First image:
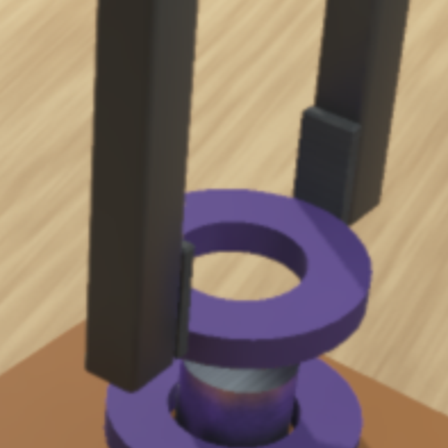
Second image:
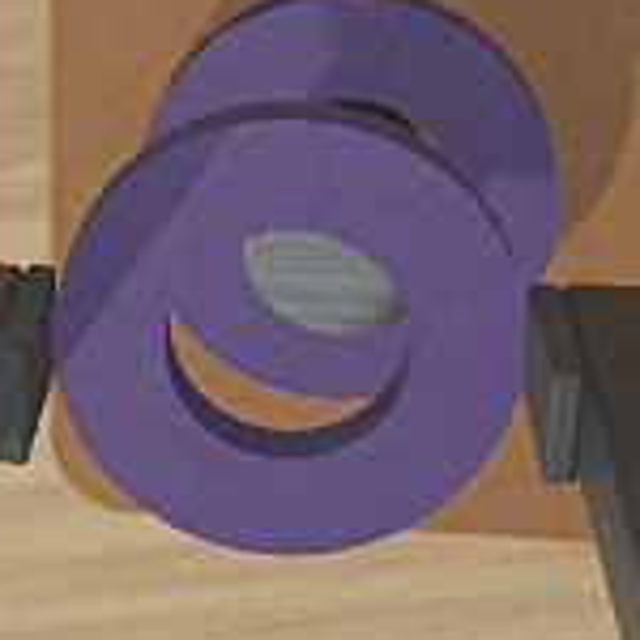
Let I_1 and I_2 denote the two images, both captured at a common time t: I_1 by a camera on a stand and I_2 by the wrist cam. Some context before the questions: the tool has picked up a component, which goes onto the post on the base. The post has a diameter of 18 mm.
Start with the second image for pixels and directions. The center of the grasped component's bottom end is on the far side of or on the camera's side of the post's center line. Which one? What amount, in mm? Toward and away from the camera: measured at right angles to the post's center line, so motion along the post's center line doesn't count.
Far side, 5.0 mm

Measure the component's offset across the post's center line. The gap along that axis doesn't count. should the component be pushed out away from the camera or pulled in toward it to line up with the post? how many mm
pulled in toward the camera, 5.0 mm

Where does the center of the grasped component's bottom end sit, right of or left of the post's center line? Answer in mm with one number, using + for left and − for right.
4.0

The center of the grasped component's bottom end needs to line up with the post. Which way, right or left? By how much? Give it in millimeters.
Right, 4.0 mm
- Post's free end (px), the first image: [240, 356]
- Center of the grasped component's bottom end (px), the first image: [236, 290]
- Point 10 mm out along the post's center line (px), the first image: [247, 302]
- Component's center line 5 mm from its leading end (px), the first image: [238, 263]
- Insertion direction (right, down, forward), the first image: [-0.04, 0.77, 0.63]
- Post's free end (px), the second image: [343, 241]
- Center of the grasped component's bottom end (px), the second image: [289, 321]
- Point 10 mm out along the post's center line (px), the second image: [340, 281]
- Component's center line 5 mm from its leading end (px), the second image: [288, 345]
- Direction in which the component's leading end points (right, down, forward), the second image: [0.04, -0.39, 0.92]
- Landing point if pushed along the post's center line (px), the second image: [293, 289]
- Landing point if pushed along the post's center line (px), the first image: [230, 332]
